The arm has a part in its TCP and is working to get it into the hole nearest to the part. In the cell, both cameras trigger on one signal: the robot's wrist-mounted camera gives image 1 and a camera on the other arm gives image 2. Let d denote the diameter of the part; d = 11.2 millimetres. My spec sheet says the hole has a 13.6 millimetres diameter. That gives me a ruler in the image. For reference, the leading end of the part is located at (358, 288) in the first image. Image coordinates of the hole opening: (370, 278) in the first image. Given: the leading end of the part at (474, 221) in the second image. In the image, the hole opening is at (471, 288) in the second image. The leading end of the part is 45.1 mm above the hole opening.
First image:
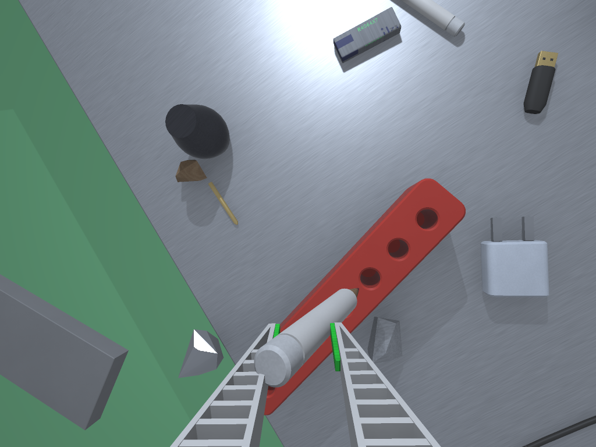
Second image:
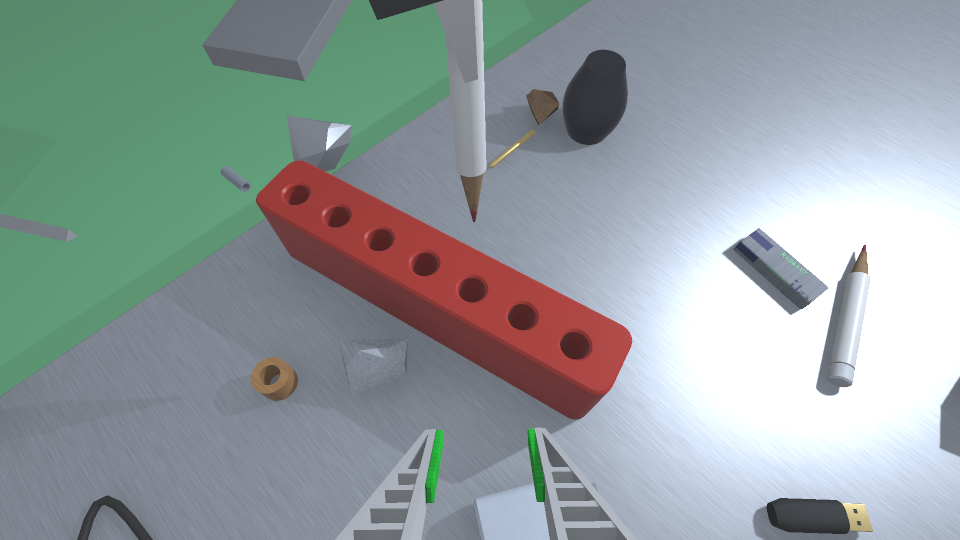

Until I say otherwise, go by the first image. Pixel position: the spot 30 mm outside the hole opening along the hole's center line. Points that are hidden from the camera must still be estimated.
(372, 288)
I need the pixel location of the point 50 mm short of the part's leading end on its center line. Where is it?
(330, 313)
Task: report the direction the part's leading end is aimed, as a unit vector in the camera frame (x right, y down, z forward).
[0.40, -0.01, 0.92]
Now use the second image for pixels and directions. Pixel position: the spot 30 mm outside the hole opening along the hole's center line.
(472, 257)
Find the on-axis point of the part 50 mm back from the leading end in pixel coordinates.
(468, 110)
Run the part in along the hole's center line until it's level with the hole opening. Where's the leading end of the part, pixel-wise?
(473, 272)
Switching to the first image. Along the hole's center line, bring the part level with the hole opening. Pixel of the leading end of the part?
(357, 274)
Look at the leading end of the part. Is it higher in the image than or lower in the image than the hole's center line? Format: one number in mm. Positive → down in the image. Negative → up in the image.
-2.5
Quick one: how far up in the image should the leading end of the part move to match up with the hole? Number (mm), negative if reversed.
-2.5
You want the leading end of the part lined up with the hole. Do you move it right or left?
right
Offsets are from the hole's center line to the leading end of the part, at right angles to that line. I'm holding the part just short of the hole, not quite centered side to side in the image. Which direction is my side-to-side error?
Leftward.
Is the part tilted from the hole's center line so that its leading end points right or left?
right
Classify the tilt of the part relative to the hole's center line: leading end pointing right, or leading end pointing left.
right
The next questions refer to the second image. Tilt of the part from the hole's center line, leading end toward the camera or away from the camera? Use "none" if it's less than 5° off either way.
toward
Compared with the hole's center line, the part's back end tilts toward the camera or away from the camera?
away
